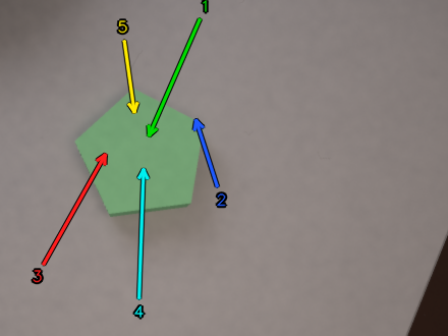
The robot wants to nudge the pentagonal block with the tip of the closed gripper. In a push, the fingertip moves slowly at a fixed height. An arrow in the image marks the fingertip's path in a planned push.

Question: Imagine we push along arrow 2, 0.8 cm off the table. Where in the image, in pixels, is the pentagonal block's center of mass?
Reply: [141, 156]

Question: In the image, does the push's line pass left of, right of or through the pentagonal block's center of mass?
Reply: Right of it

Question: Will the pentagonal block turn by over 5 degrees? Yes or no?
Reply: Yes
